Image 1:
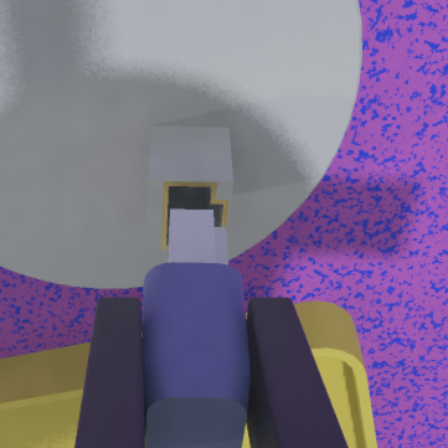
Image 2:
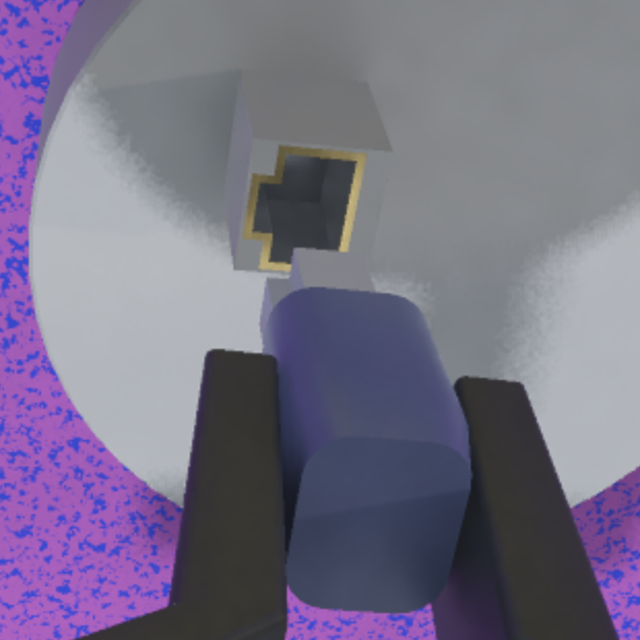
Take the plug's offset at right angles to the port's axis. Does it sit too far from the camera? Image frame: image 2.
Yes.
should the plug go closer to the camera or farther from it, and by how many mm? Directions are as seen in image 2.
closer to the camera, 3.7 mm
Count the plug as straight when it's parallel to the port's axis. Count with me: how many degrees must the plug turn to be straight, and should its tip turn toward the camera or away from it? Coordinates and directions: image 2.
5 degrees, toward the camera.
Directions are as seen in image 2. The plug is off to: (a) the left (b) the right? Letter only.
a
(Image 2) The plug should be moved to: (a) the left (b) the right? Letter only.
b
